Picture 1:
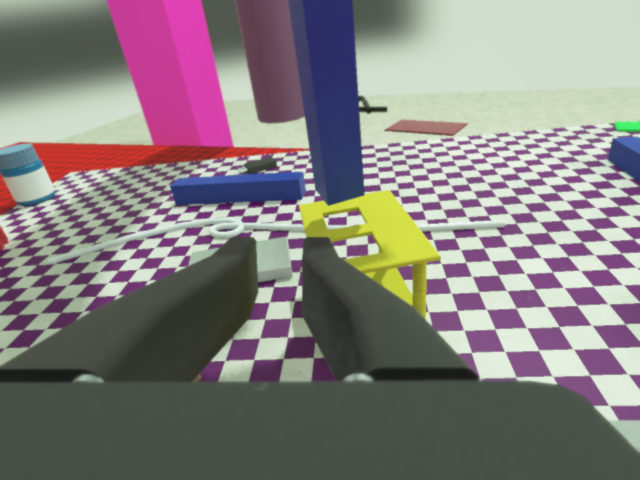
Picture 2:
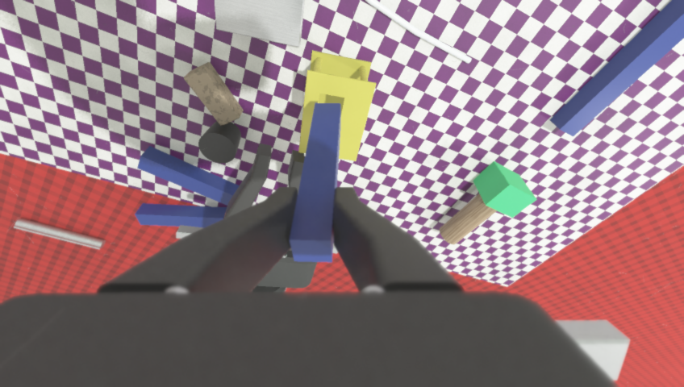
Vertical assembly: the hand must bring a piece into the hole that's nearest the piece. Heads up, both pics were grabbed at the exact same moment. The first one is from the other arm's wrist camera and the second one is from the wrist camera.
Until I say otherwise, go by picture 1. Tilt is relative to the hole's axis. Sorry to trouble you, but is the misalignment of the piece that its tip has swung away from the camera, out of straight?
Yes

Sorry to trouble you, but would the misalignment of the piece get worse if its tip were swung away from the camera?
Yes

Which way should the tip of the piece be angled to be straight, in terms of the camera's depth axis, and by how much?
Toward the camera, 5°

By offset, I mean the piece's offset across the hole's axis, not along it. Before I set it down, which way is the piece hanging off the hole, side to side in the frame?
Left

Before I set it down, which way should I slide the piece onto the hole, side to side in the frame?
Right

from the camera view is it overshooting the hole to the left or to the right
to the left

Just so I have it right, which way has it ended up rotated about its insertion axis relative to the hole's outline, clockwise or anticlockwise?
Anticlockwise

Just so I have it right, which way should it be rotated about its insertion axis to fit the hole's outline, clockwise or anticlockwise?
Clockwise
